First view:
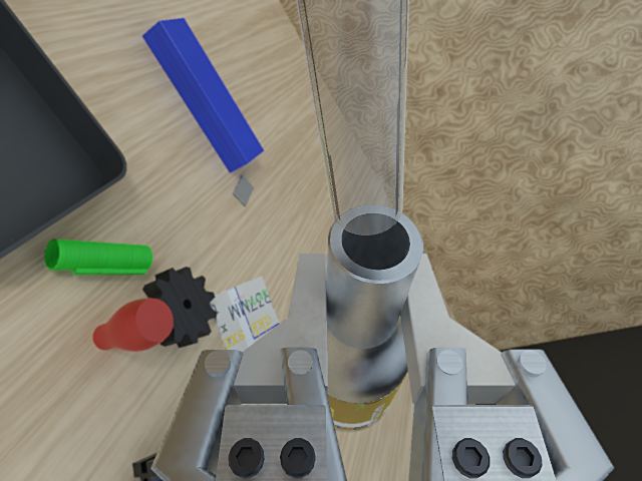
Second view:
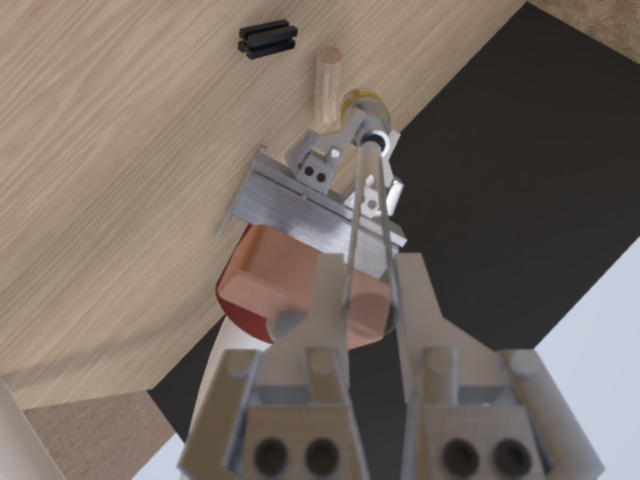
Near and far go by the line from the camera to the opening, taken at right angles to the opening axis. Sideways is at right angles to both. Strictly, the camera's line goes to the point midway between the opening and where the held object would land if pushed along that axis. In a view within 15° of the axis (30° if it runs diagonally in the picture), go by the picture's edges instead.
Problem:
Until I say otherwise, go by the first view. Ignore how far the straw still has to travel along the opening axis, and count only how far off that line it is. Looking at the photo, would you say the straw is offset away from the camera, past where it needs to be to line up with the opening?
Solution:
No
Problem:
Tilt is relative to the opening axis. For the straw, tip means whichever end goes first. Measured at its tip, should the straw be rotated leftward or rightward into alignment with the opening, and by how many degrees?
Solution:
Leftward, 8°
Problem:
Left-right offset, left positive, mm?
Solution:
2 mm
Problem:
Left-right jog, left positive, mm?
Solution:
-2 mm
